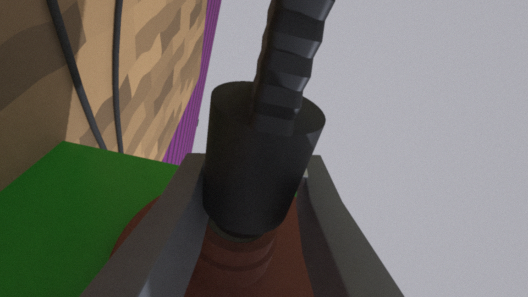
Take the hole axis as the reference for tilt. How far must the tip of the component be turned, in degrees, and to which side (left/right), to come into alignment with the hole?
2.5 degrees, left
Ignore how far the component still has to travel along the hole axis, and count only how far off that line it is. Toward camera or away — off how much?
8.6 mm toward the camera.
